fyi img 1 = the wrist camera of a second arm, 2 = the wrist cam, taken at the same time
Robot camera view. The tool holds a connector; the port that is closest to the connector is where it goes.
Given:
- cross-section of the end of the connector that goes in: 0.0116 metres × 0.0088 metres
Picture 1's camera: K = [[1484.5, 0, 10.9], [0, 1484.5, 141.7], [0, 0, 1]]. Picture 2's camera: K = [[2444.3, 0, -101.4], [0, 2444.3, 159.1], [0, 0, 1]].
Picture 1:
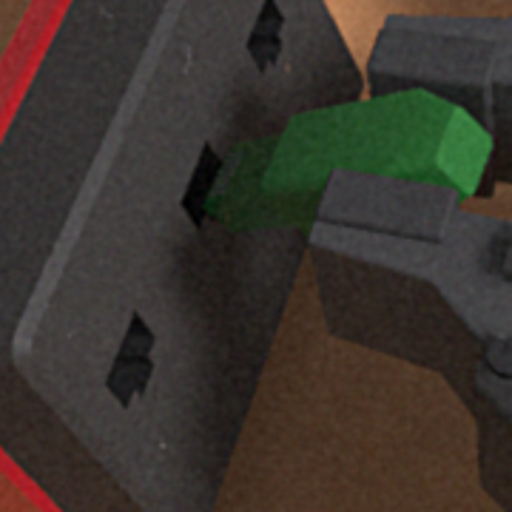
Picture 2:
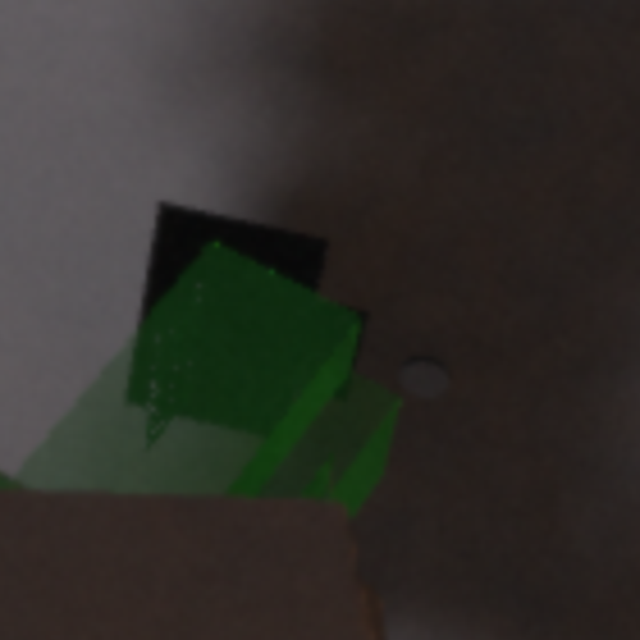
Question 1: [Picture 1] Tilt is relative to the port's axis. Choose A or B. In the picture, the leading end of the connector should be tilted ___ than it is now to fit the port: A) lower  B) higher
B

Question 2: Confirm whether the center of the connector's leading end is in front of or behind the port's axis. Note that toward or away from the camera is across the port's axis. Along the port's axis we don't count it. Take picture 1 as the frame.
Behind

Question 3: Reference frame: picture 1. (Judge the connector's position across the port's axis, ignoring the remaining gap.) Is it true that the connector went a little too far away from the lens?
Yes

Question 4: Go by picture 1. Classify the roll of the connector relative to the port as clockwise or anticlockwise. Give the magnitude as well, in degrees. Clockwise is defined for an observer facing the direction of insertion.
1.2 degrees anticlockwise

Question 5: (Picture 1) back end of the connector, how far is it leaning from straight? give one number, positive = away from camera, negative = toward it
-19.2°
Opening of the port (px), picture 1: (202, 185)
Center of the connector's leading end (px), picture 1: (231, 188)
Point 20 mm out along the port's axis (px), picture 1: (326, 188)
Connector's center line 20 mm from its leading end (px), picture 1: (327, 172)
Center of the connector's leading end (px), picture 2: (272, 369)
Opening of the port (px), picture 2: (222, 325)
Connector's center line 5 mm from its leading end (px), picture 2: (209, 450)
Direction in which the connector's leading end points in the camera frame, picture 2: [0.58, -0.58, 0.57]
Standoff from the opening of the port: 3 mm
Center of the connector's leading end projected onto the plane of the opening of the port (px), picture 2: (285, 315)
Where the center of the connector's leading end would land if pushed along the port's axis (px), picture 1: (212, 187)

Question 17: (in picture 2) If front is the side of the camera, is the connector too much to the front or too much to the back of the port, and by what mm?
Too much to the front, 1 mm.

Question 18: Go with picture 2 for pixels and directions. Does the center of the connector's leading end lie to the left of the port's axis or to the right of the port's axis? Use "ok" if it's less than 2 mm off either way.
Right
